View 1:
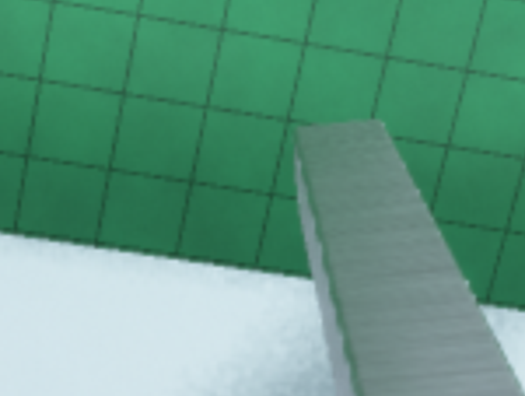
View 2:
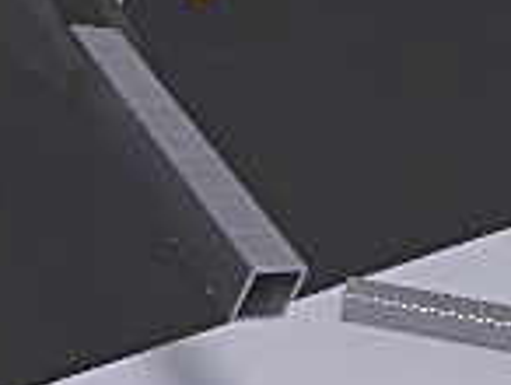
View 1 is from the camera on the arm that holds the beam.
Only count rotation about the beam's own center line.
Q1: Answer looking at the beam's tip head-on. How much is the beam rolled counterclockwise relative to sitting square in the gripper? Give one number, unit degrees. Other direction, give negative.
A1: 0
